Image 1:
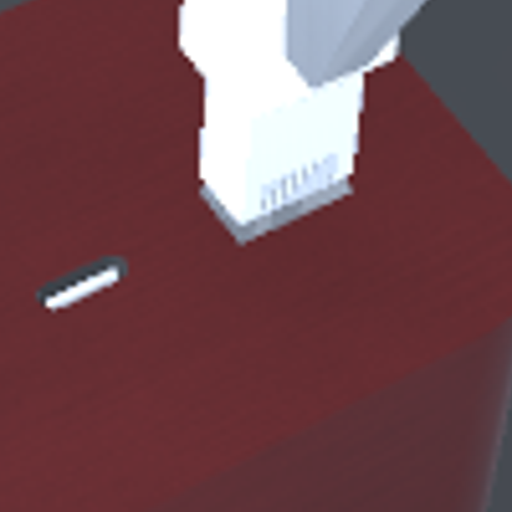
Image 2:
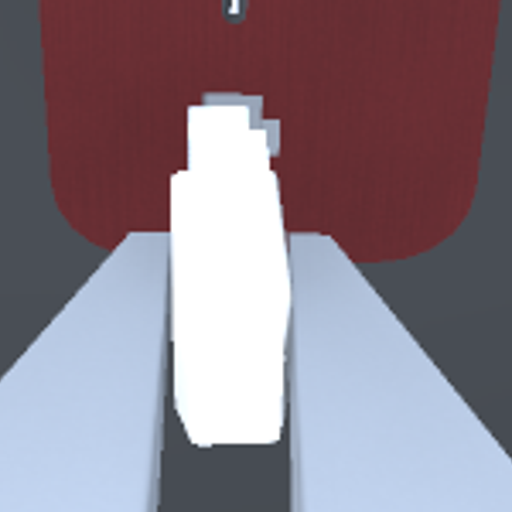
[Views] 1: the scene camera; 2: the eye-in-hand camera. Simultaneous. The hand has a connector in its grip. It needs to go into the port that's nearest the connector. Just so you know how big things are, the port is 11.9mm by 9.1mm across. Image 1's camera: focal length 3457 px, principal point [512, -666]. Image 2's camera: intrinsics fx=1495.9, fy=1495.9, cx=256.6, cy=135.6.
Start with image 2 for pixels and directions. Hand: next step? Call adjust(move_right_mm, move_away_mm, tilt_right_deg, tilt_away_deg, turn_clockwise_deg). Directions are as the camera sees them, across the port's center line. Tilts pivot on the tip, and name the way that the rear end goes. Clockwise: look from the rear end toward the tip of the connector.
adjust(1.8, 1.6, -4, -1, 0)
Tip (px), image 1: [275, 176]
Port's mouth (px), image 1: [276, 190]
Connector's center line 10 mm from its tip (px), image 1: [284, 94]
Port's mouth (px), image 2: [232, 136]
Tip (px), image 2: [216, 146]
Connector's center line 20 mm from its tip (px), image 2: [225, 256]
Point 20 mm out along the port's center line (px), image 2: [230, 238]
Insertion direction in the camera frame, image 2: [0.00, -0.56, 0.83]
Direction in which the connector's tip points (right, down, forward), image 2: [-0.07, -0.57, 0.82]
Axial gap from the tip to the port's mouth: 4.7 mm
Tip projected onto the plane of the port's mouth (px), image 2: [217, 124]
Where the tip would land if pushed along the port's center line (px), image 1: [271, 211]
